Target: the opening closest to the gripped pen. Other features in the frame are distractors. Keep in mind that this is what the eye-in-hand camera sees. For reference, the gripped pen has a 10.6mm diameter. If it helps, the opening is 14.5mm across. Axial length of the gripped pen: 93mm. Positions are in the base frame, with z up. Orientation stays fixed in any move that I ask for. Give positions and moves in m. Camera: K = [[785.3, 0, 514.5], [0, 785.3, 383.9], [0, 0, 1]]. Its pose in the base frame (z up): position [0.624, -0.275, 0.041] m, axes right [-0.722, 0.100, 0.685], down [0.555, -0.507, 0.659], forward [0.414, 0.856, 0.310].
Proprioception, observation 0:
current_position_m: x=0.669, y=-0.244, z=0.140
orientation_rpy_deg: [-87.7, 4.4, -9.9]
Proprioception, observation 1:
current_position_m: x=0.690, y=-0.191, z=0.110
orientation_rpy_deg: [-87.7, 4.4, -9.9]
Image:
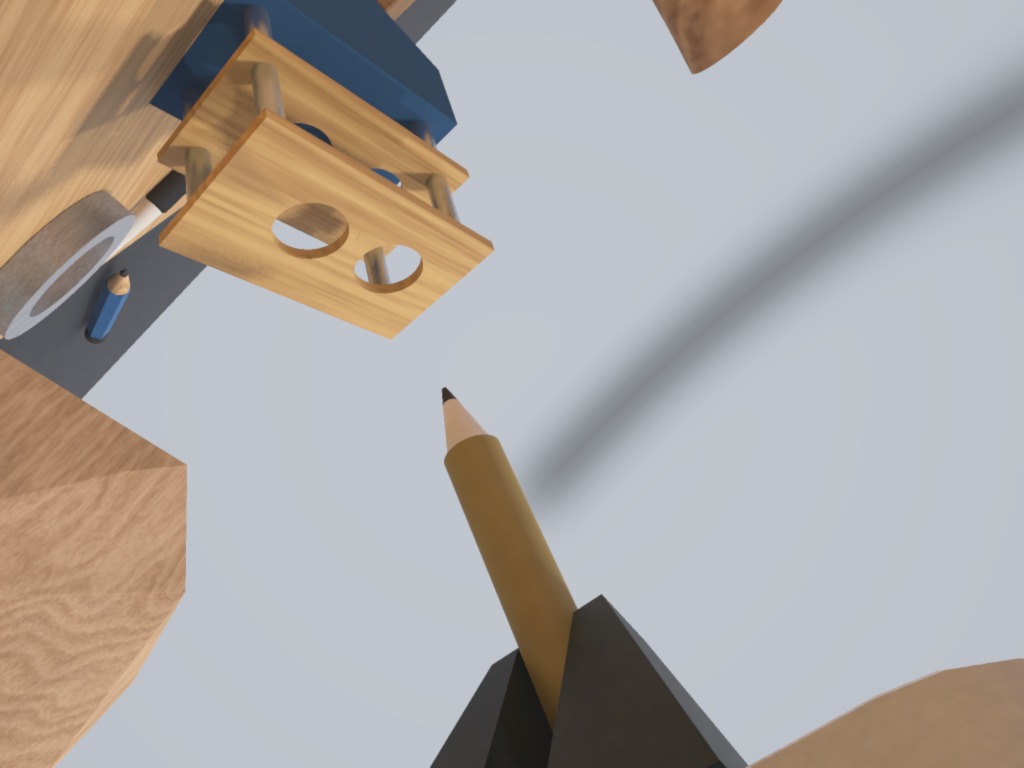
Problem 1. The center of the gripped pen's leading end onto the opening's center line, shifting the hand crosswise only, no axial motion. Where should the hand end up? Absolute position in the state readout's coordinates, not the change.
x=0.693, y=-0.193, z=0.107
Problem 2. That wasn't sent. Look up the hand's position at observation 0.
x=0.669, y=-0.244, z=0.140
